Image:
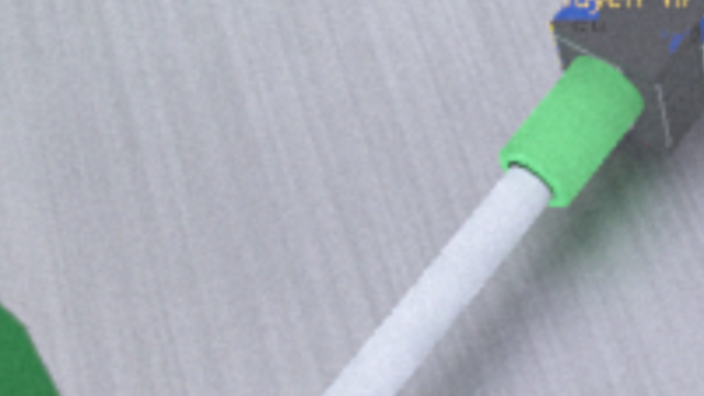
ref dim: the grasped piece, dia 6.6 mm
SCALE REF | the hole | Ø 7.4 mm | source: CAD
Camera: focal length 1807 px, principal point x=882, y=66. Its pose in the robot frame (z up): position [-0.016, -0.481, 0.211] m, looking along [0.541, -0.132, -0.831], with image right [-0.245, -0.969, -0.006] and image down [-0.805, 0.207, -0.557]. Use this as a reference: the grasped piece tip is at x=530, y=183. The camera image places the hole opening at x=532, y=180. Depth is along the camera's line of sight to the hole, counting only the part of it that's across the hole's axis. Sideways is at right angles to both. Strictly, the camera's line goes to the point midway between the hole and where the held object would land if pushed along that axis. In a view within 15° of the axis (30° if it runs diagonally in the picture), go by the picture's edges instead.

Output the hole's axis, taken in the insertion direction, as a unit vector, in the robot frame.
[0.71, -0.70, 0.00]
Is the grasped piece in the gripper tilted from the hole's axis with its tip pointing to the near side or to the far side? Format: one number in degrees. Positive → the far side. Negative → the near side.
-0.2
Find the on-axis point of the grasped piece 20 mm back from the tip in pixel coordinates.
x=432, y=305
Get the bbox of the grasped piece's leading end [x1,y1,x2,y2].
[510, 166, 551, 200]
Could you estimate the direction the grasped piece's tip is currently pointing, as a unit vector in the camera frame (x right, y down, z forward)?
[0.51, -0.71, 0.48]
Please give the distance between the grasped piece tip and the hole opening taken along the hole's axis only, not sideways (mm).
0.4
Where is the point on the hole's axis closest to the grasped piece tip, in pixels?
x=530, y=183
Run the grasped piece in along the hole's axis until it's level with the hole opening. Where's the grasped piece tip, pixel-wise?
x=532, y=181
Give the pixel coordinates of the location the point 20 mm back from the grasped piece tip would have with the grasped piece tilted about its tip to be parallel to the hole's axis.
x=432, y=305
